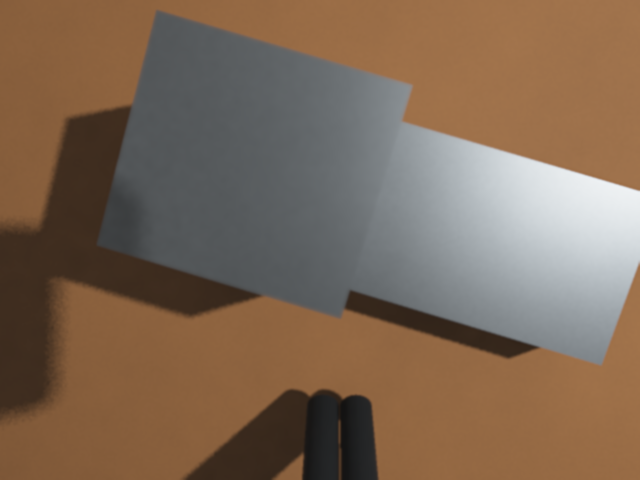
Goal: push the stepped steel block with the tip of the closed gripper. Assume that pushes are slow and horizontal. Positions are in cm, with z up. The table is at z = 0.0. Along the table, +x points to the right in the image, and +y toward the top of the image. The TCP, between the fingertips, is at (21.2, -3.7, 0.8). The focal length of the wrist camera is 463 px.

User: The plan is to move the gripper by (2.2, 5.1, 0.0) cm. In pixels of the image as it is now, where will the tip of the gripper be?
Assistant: (442, 184)

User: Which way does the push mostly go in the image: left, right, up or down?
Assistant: up

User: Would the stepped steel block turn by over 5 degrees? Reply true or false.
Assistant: true

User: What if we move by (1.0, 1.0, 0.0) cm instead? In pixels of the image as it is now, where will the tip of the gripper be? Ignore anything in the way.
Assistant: (384, 365)
